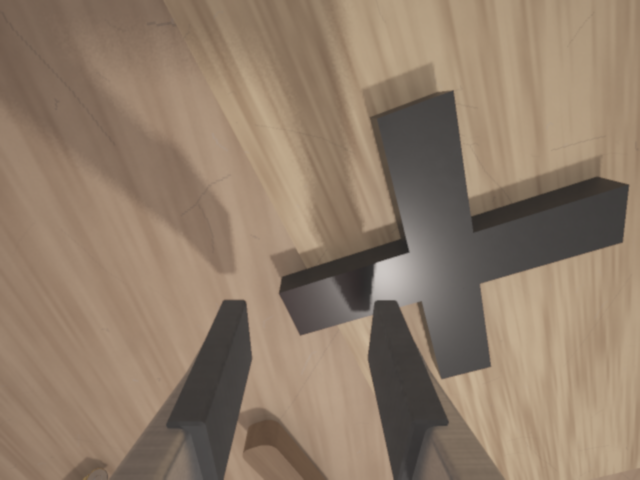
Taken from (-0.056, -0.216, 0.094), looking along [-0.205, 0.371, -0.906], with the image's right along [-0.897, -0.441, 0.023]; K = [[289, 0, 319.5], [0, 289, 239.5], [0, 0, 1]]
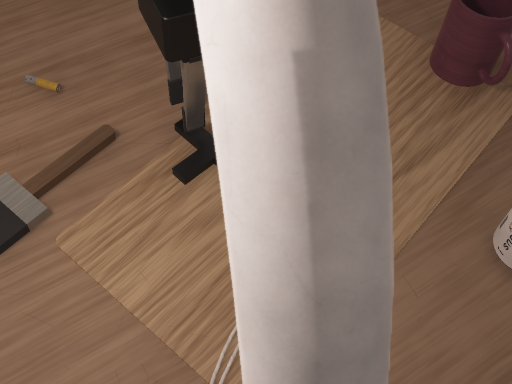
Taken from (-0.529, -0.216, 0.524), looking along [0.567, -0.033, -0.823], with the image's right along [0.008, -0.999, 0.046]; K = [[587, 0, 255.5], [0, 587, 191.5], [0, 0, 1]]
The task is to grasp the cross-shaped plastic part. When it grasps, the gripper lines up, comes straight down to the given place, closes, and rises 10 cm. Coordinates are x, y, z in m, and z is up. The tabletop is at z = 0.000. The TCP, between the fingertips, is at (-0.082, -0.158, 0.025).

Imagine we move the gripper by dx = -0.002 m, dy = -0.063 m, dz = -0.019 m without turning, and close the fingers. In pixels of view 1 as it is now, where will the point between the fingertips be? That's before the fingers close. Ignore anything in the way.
(412, 133)

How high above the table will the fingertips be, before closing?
0.006 m

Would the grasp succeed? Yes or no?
Yes
